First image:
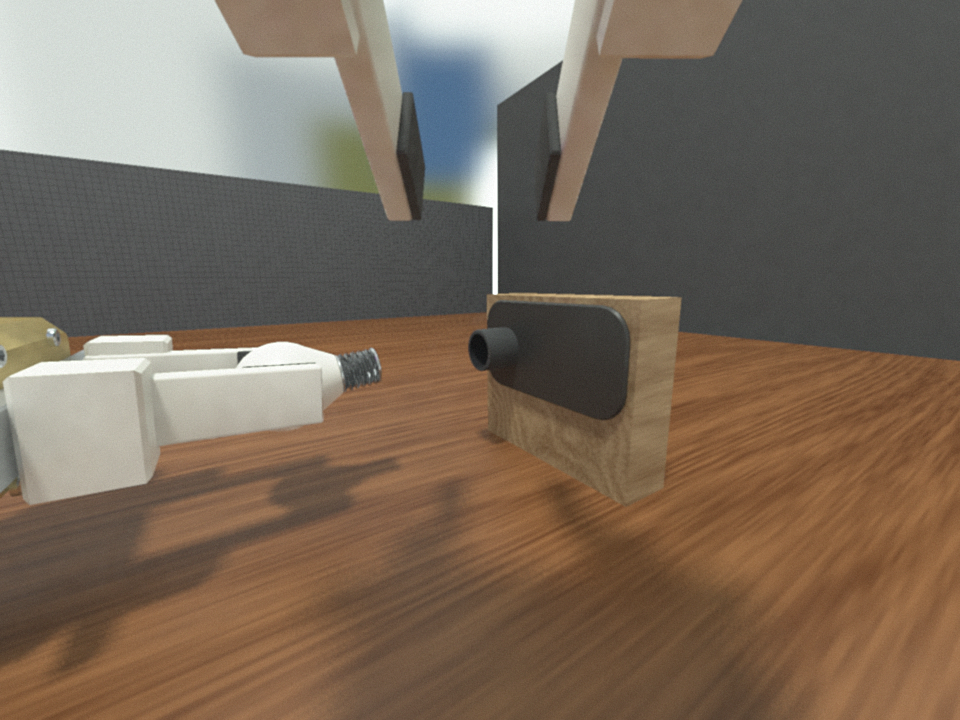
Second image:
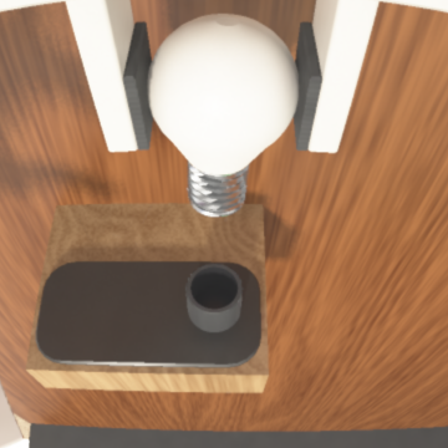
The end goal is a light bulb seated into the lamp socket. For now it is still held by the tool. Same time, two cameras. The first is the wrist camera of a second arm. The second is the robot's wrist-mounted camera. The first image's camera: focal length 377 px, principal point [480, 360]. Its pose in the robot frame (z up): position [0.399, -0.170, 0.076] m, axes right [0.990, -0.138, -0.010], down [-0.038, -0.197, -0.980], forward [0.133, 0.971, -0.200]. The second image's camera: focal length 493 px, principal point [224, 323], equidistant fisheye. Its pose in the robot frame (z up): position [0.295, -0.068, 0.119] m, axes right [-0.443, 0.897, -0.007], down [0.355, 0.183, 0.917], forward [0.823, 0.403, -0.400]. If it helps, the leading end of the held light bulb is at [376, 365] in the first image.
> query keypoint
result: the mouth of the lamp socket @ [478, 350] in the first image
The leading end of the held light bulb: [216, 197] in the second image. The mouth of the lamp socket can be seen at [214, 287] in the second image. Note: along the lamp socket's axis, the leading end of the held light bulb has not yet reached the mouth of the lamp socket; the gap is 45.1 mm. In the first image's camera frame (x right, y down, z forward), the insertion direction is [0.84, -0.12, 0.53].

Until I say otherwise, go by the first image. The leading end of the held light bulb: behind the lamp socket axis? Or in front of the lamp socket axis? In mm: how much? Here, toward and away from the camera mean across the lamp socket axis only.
behind, 1 mm
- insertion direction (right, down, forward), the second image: [-0.02, 0.40, 0.92]
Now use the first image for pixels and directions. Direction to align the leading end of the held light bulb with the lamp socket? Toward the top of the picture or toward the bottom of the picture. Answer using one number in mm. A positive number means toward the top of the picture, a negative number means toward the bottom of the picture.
1
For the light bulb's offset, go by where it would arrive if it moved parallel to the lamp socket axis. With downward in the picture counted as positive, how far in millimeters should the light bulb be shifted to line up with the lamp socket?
-1 mm
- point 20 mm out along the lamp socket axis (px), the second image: [214, 254]
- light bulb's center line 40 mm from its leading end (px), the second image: [225, 49]
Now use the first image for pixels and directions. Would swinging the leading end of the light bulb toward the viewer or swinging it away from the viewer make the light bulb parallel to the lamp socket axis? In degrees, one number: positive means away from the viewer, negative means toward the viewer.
3
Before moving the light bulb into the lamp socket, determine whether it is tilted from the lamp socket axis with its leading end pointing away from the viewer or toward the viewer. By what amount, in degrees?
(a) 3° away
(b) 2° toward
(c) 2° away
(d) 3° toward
d
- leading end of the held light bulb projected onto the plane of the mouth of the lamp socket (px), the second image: [215, 285]
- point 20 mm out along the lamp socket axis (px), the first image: [437, 355]
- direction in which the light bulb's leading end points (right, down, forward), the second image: [-0.05, 0.49, 0.87]
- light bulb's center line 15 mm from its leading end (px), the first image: [334, 374]
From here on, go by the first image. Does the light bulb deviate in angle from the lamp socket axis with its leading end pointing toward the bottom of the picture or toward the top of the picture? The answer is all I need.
up
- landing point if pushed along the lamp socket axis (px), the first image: [478, 352]
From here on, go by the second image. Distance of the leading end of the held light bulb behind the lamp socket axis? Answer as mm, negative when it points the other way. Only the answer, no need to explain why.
1
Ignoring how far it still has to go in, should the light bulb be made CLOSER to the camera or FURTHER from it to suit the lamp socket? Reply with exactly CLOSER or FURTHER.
CLOSER
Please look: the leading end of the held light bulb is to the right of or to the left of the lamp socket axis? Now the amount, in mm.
0 mm
